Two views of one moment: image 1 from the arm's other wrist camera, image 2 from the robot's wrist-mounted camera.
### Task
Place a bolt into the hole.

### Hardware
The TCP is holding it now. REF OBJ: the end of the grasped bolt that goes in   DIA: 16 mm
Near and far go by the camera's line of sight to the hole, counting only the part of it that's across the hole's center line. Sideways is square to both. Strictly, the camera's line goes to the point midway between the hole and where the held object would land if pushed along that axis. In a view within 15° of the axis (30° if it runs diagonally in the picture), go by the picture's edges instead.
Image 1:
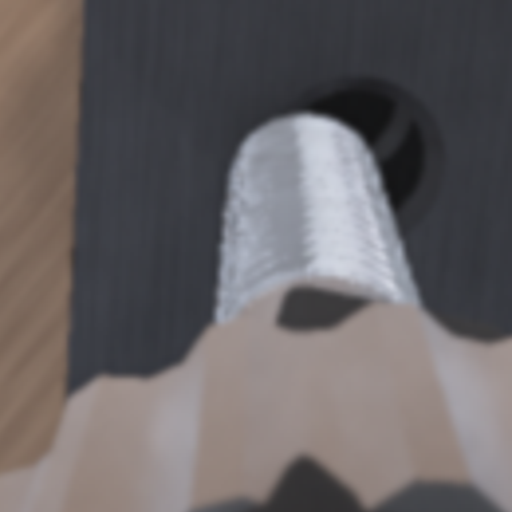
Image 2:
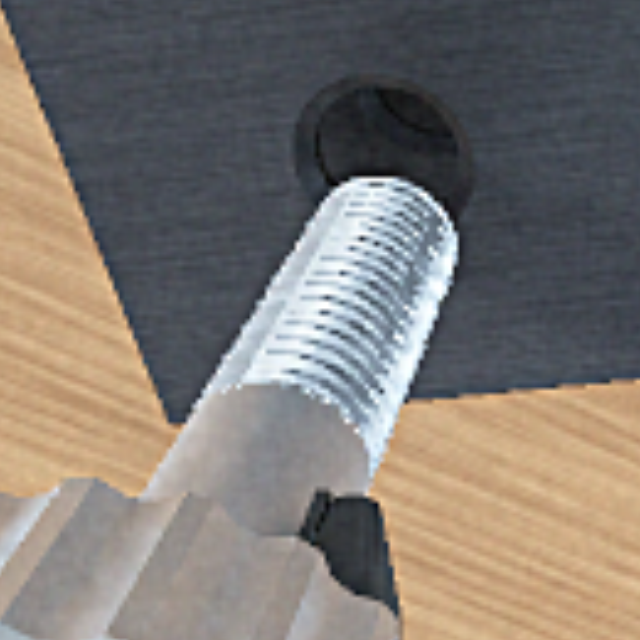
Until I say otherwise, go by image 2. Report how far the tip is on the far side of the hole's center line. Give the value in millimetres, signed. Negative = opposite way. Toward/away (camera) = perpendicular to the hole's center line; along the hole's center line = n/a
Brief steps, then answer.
Image 2: tip at [388, 239], hole at [384, 162]
Image 1: tip at [302, 183], hole at [355, 163]
Let g be the gap along the axis, d the offset away from image 2's camera, and s the offset to the right in image 2
s ≈ 4.3 mm
In image 2 it looks 7.1 mm out along the axis: 0.43 g + 0.9 d - 0.03 s = 7.1
In image 1 it looks 0.6 mm out along the axis: 0.31 g - 0.82 d + 0.49 s = 0.6
Solving: g = 7.2 mm, d = 4.6 mm
Final answer: 4.6
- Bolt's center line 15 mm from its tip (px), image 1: [307, 233]
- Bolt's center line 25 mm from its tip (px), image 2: [333, 350]
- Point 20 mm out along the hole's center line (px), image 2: [341, 237]
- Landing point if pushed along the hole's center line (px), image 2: [401, 212]
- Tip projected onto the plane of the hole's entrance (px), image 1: [300, 163]
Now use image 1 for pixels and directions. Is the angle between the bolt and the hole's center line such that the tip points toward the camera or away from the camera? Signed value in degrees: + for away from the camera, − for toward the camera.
0
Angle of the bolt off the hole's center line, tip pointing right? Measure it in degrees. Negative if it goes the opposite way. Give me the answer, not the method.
0
